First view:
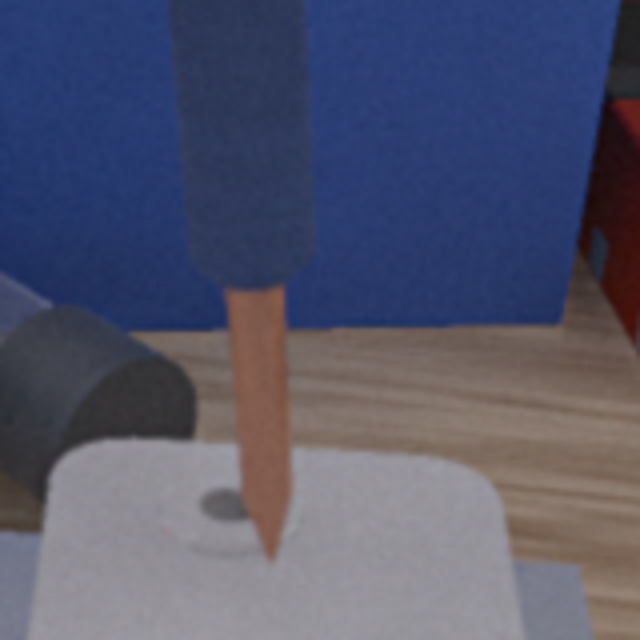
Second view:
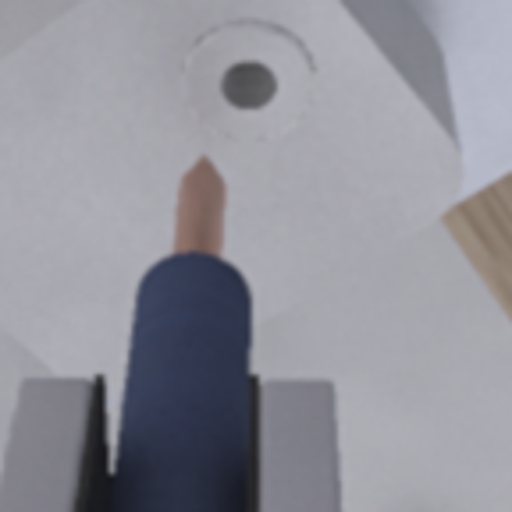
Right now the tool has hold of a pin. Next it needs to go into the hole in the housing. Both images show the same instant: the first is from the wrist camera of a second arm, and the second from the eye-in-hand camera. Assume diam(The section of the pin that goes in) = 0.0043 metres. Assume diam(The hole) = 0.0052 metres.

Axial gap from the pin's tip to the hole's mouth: 0.2 mm
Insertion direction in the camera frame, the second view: [-0.01, -0.68, 0.73]
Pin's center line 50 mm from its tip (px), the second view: (181, 474)
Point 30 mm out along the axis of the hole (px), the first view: (250, 171)
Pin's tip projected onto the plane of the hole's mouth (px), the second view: (204, 156)
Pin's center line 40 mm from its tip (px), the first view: (241, 70)
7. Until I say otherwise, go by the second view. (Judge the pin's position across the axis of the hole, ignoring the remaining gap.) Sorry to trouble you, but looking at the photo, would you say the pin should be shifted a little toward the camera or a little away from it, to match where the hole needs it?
toward
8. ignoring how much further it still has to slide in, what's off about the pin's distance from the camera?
it's too far
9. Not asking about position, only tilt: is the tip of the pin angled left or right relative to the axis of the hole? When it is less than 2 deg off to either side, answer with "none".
none
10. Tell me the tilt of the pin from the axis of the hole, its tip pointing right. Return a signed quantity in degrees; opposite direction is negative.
1
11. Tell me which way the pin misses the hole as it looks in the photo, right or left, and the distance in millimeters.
Left, 4.1 millimeters
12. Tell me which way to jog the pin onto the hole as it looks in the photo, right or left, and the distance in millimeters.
Right, 4.1 millimeters
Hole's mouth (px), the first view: (229, 505)
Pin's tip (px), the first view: (271, 560)
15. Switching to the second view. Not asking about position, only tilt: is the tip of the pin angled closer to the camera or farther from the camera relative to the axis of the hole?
Farther
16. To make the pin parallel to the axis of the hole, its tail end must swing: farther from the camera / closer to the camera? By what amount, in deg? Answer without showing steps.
Farther, 8 deg
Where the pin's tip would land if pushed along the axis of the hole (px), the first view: (271, 562)
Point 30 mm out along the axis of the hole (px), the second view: (251, 290)
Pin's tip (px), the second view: (204, 157)
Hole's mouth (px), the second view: (248, 85)
